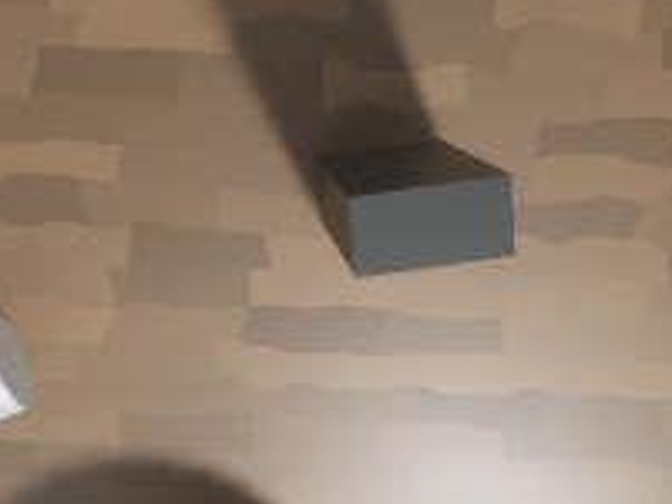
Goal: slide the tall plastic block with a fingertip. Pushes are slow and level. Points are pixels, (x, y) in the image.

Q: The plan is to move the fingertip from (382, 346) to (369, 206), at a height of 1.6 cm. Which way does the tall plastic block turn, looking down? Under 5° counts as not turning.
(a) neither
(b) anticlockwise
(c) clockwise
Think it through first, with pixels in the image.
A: In the image, it goes mostly up.
The center of mass is at (402, 200). Projected to the push's height, it's at (387, 187).
The push's line passes left of the center of mass.
Pushing up, left of the center of mass, turns it clockwise.
Answer: c
